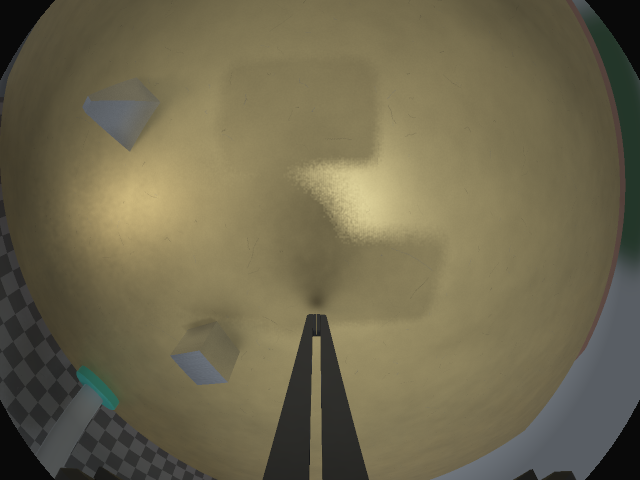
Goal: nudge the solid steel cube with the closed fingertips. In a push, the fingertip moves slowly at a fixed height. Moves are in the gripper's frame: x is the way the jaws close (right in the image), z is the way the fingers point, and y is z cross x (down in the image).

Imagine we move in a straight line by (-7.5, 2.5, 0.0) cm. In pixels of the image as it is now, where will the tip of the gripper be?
(202, 338)

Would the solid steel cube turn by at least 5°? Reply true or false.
true
